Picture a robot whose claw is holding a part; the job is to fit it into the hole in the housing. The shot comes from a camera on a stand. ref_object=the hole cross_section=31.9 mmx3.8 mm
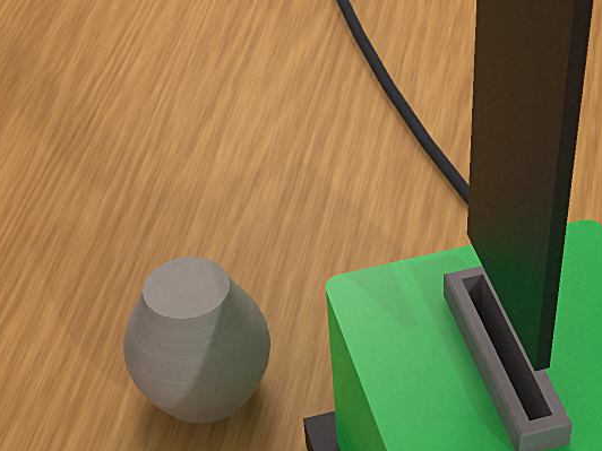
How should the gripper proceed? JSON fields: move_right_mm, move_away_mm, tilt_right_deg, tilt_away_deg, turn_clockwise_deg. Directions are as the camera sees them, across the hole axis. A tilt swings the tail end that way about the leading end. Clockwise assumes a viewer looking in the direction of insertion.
{"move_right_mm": 0.3, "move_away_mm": 0.4, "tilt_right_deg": 0, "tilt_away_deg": 0, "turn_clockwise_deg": 0}
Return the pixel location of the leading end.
(506, 298)
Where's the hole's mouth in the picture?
(504, 343)
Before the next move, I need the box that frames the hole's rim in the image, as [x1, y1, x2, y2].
[461, 274, 552, 420]
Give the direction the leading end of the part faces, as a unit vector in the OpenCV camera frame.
[0.01, 0.66, 0.75]
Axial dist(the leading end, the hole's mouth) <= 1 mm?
no
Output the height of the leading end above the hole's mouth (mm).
11 mm
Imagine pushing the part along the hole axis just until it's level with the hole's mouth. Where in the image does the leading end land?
(502, 345)
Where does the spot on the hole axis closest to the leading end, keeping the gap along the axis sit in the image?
(508, 297)
